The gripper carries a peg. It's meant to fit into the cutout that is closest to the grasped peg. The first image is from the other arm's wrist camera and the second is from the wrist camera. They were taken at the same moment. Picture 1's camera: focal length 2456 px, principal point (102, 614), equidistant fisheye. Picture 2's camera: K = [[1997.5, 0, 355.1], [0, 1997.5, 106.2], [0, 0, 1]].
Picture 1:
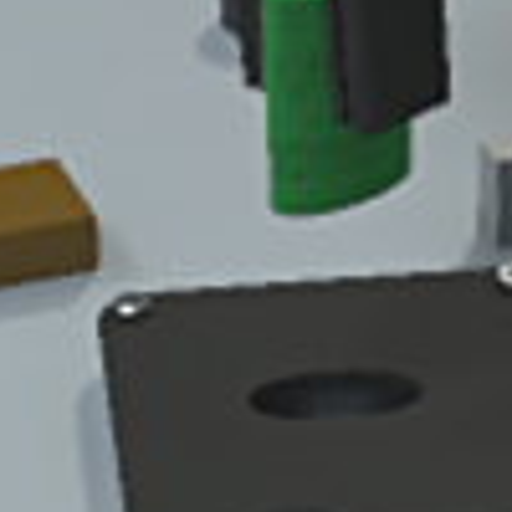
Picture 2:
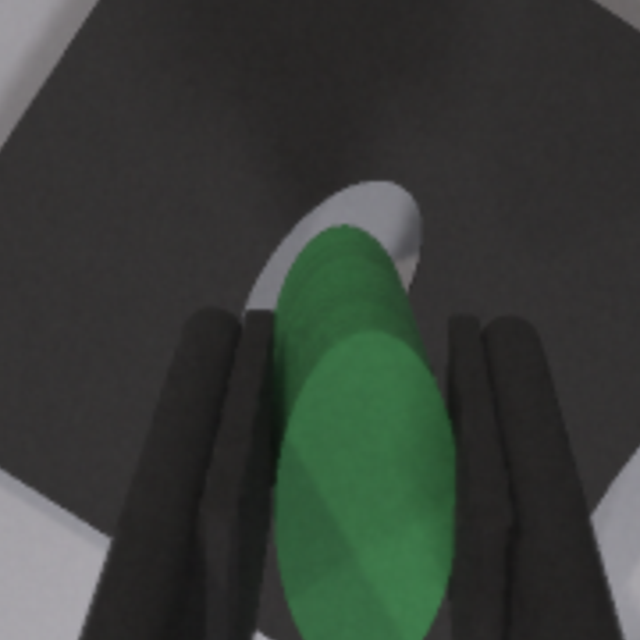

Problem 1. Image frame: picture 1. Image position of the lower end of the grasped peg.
(342, 183)
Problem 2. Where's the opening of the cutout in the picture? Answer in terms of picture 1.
(335, 395)
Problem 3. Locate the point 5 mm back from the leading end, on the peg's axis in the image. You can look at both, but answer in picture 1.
(341, 151)
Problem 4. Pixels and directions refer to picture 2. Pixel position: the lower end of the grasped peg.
(341, 367)
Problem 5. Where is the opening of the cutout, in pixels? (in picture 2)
(329, 295)
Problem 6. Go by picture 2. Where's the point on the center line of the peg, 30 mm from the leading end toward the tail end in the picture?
(365, 497)
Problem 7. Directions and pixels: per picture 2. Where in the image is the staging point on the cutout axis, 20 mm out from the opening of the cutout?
(334, 342)
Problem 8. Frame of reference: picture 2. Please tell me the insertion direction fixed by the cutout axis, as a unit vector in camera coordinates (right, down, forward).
[-0.03, -0.11, 0.99]
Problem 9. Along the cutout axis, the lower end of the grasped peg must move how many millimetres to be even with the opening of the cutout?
33.1 mm
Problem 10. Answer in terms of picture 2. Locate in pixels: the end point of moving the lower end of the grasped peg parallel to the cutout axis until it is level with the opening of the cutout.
(332, 285)
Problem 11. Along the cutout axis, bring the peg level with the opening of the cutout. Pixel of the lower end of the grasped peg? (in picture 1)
(342, 393)
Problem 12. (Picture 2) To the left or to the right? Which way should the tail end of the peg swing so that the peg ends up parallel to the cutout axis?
Left
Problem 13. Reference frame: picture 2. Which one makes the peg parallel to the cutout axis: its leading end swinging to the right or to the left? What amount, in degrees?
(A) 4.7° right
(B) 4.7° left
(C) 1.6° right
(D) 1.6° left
C
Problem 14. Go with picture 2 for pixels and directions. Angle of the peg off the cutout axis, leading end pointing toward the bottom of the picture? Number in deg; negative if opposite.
-2.5
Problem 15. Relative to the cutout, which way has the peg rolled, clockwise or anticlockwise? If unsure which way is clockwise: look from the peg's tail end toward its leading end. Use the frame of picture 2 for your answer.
Anticlockwise
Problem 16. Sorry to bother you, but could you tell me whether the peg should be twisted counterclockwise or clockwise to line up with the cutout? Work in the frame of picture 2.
Clockwise
